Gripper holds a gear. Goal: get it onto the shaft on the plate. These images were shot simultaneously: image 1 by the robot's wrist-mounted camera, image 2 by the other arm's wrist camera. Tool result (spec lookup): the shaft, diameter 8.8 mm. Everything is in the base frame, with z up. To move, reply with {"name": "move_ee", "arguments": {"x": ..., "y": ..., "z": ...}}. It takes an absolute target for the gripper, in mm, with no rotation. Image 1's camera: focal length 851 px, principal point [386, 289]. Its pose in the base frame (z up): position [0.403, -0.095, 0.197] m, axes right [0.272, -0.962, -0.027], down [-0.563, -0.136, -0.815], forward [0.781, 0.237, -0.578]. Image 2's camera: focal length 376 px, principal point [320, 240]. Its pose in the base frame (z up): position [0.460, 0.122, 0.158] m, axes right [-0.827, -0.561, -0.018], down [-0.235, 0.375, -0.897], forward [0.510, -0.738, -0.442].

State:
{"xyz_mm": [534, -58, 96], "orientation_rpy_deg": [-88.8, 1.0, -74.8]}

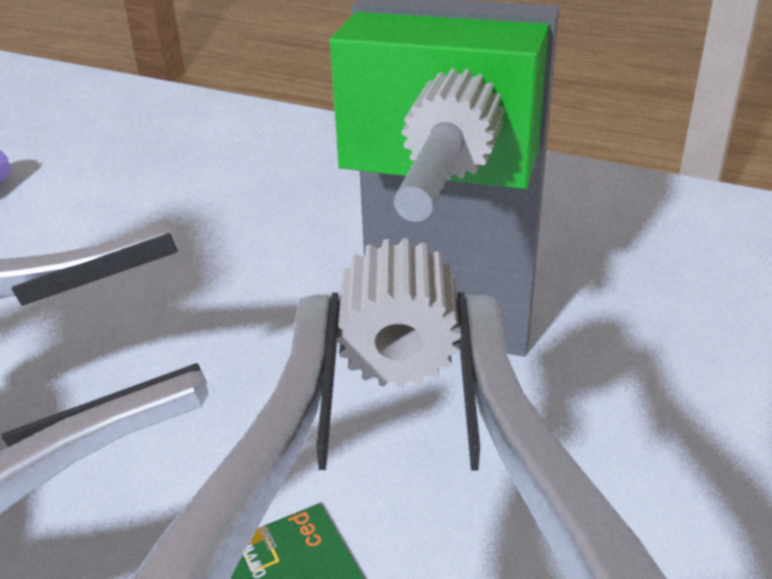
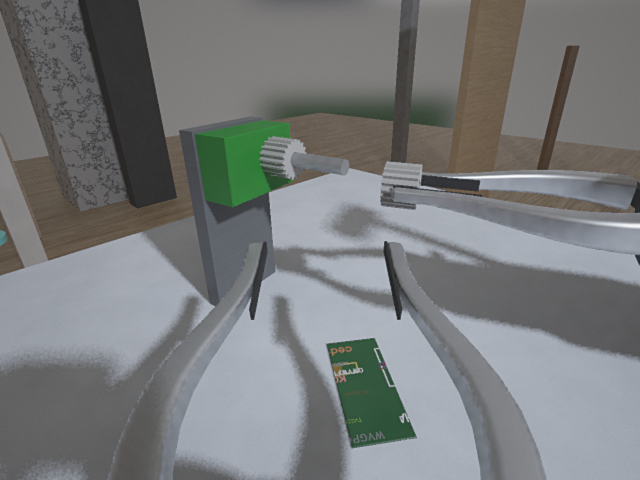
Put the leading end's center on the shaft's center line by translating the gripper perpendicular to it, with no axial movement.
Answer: {"name": "move_ee", "arguments": {"x": 534, "y": -55, "z": 102}}
